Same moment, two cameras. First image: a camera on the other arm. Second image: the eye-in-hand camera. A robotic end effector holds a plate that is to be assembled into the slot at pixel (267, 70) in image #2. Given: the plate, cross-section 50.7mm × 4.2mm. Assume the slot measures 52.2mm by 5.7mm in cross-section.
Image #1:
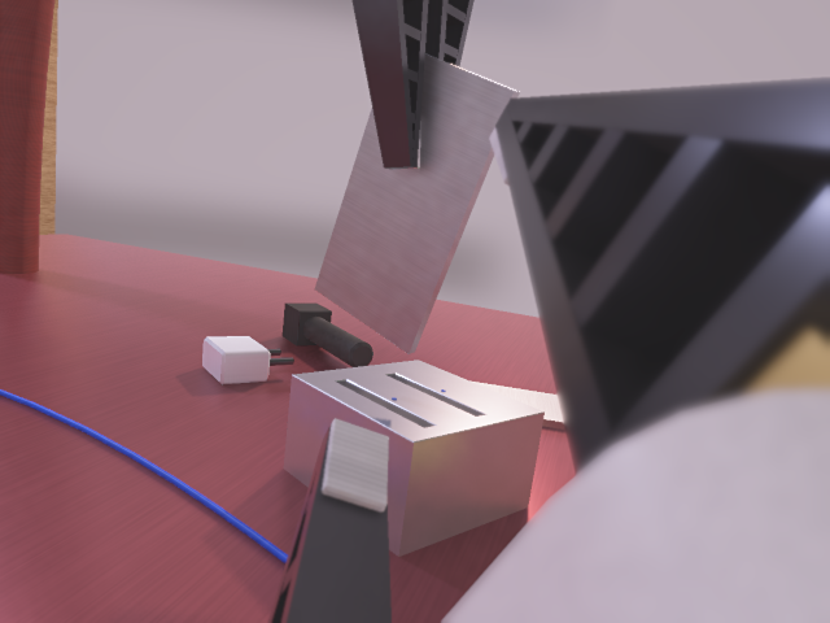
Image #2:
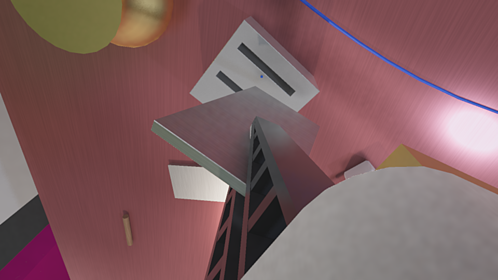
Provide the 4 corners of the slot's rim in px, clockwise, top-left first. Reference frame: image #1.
x=335, y=381, x=346, y=379, x=436, y=425, x=424, y=427
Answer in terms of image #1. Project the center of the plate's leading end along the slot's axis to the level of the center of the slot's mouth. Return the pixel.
x=355, y=381
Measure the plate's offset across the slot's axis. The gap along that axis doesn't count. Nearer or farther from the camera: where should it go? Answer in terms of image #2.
nearer
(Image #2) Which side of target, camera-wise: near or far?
Far.
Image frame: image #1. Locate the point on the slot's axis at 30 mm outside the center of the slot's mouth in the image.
x=391, y=322
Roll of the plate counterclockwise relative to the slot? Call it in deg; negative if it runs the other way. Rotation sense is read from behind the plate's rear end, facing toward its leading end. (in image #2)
15
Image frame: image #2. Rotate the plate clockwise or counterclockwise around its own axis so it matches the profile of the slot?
clockwise
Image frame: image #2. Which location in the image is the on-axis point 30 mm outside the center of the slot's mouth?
x=264, y=83
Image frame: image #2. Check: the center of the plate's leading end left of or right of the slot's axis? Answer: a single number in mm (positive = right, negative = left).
14.2
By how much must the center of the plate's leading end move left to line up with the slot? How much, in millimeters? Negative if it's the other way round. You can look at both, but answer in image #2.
14.2
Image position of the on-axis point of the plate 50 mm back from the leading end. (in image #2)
x=262, y=128
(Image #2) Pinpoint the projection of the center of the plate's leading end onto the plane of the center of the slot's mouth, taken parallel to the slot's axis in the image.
x=285, y=95
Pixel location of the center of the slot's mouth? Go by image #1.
x=382, y=401
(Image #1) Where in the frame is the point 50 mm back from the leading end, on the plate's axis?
x=405, y=200
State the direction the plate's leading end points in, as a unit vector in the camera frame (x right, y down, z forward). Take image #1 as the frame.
[-0.33, 0.86, 0.39]
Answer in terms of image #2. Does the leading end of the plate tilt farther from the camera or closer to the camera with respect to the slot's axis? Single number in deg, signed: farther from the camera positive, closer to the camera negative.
11
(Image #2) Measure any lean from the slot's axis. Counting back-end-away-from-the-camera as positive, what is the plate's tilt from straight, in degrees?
-11 degrees
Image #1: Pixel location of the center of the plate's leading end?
x=362, y=319
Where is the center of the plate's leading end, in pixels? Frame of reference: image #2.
x=285, y=108
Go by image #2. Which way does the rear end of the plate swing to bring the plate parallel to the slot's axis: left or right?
right
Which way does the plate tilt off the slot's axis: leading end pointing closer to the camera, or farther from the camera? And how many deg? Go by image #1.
farther, 13 degrees
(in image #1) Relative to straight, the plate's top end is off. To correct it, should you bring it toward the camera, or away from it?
away
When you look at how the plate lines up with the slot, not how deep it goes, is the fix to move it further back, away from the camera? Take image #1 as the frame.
No
